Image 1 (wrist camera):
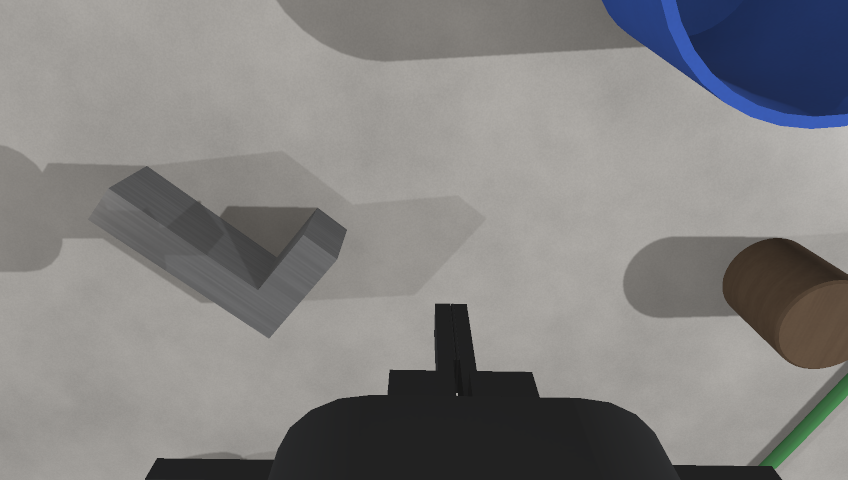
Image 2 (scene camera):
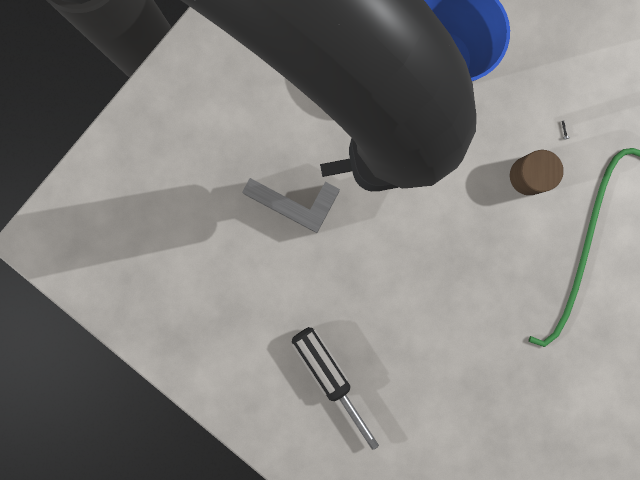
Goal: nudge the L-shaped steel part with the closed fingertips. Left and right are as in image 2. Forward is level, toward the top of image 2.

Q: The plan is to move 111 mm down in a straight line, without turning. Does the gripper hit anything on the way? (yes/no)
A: yes
